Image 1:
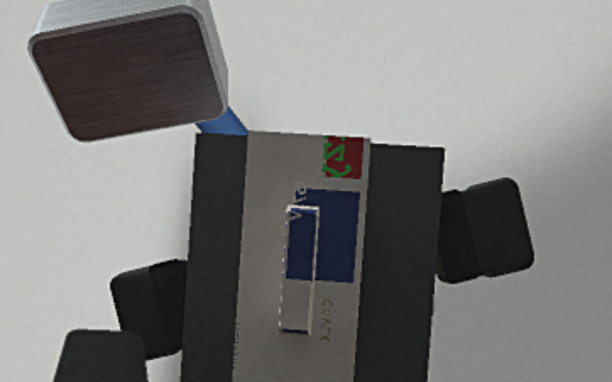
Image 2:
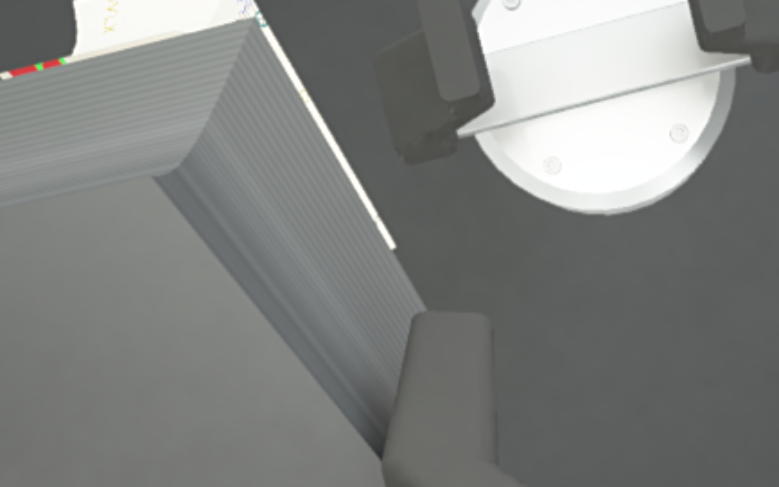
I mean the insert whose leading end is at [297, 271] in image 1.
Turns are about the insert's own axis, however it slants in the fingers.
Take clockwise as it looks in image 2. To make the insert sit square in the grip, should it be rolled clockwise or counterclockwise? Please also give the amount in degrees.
17.7 degrees clockwise
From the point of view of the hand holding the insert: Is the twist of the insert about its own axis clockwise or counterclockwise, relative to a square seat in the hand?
Counterclockwise
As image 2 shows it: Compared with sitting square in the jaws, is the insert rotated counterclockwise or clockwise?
Counterclockwise
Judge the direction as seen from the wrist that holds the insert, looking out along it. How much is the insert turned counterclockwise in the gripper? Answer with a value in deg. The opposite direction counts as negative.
17.7
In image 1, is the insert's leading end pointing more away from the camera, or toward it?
Toward
